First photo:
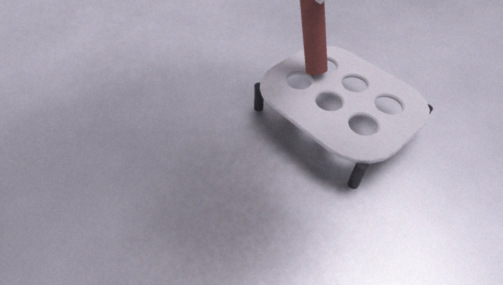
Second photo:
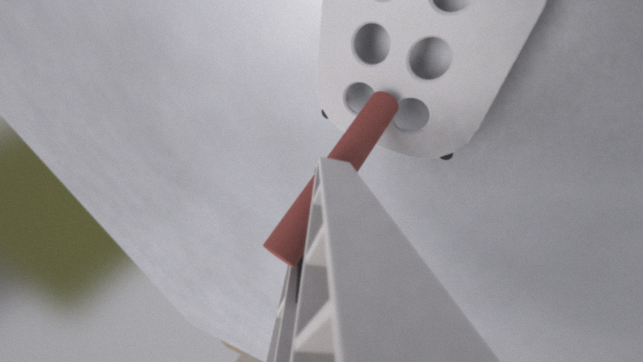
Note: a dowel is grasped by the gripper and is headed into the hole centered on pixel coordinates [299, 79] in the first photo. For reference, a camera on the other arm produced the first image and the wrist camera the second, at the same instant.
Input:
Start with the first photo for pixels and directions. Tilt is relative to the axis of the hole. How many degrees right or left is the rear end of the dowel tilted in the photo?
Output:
14° left.
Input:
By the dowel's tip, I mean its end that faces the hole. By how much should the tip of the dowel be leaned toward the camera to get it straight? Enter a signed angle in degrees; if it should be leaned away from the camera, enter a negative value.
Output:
-17°
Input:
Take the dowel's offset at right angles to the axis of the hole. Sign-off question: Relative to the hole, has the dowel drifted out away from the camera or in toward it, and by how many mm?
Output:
Out away from the camera, 6.1 mm
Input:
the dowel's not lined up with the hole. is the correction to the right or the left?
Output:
to the left
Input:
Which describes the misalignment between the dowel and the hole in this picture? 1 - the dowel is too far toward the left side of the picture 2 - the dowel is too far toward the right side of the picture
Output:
2
